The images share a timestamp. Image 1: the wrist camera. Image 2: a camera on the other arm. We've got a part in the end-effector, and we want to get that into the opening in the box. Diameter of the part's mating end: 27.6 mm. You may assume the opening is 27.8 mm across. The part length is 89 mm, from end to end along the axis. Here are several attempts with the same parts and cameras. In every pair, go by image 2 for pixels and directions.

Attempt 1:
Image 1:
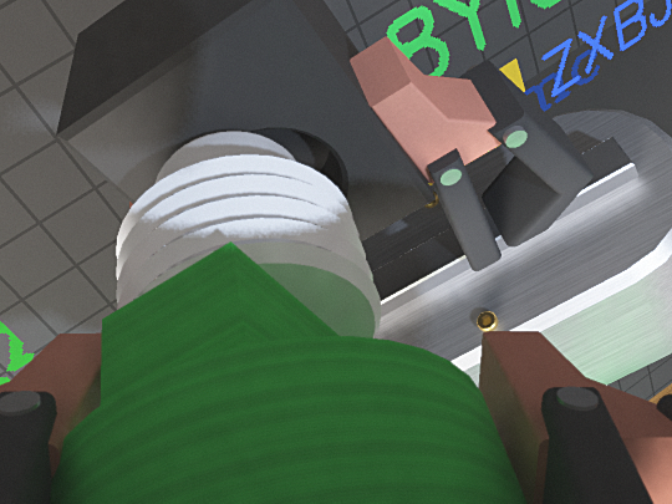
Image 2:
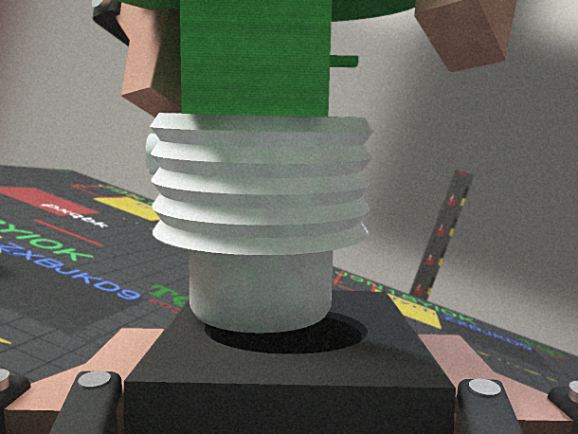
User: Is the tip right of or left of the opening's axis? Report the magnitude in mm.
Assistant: 4.9 mm left

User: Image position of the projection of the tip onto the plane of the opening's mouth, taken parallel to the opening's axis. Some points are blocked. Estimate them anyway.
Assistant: [260, 316]

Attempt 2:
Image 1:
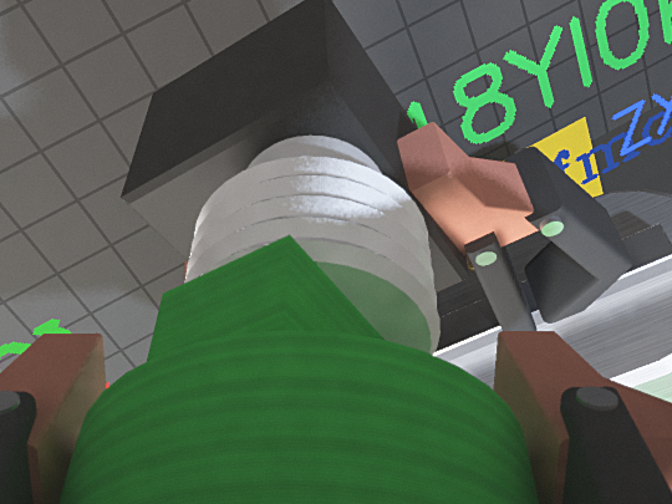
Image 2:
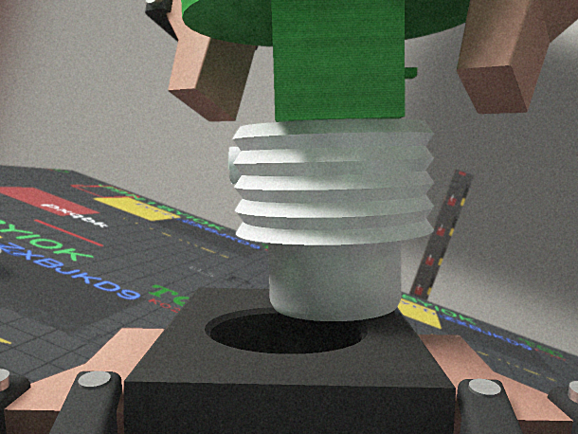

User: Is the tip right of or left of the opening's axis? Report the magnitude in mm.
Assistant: 9.5 mm right

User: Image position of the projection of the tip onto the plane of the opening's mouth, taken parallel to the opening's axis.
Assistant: [335, 307]
